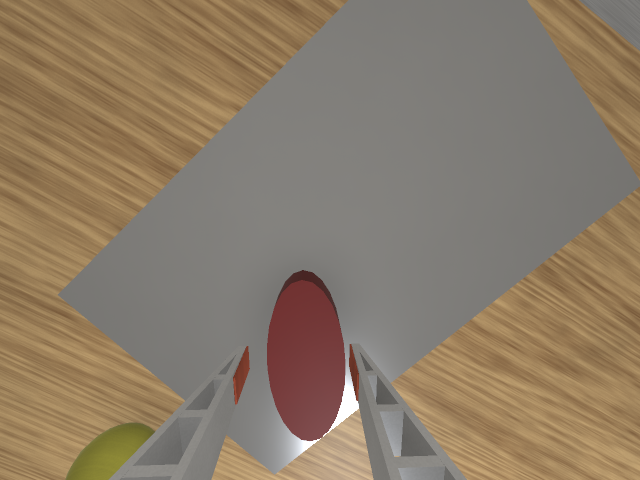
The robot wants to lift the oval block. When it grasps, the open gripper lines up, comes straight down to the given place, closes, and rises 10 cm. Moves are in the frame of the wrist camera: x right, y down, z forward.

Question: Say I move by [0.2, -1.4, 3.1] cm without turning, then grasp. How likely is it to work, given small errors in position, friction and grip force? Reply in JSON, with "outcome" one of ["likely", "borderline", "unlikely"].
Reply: {"outcome": "unlikely"}
